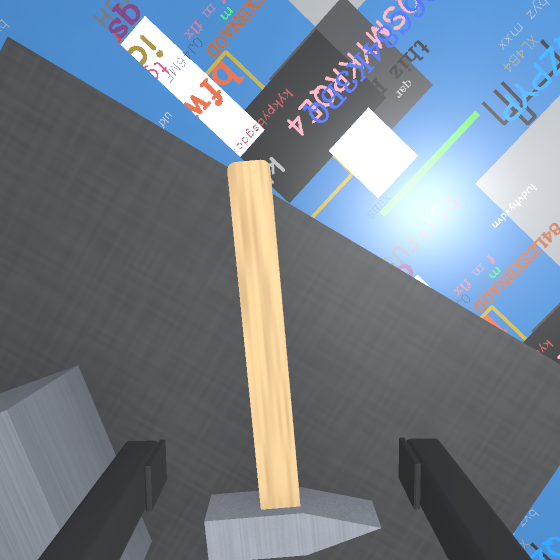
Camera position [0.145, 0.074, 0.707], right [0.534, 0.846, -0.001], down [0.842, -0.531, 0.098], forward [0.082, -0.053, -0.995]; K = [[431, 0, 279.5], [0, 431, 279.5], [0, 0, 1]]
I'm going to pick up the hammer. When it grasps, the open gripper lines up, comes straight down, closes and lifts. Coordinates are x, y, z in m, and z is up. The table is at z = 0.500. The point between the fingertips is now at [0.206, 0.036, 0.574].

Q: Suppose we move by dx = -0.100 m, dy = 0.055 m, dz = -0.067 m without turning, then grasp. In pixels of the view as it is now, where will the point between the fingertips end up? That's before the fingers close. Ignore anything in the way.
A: [266, 142]

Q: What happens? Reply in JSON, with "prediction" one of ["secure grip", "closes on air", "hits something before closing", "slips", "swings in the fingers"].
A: {"prediction": "closes on air"}

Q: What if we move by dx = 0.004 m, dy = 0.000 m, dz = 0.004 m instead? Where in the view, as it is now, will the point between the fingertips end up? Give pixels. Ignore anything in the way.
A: [289, 474]

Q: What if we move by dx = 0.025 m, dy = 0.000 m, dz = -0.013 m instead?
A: [319, 496]

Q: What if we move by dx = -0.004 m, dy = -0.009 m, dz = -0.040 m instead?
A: [258, 411]

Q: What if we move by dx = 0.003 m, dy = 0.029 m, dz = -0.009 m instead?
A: [358, 407]
